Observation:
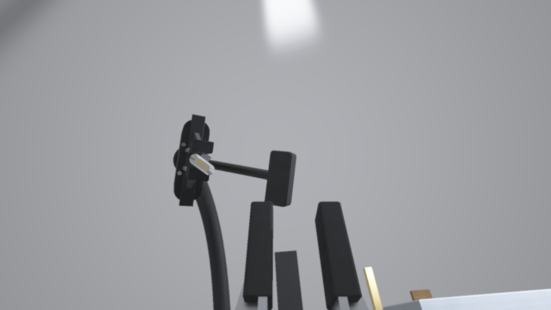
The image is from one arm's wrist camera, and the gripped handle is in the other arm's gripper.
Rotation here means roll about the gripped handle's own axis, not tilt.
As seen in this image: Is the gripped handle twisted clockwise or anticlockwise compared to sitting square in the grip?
Clockwise
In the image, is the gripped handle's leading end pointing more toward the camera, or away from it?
Toward
